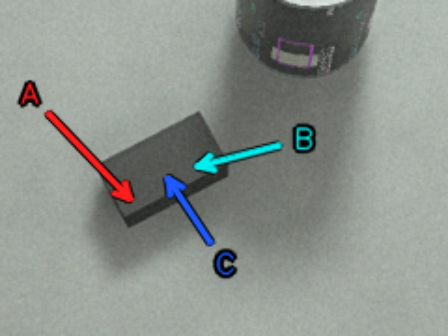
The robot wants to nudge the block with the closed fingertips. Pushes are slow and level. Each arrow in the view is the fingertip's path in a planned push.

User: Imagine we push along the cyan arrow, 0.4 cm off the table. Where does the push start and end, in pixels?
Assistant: From [278, 145] to [197, 166]

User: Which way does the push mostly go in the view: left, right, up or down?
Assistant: left

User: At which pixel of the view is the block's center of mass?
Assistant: [163, 170]

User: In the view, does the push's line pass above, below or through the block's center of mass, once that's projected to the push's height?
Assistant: Through it

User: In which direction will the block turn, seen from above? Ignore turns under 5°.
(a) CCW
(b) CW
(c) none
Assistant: c
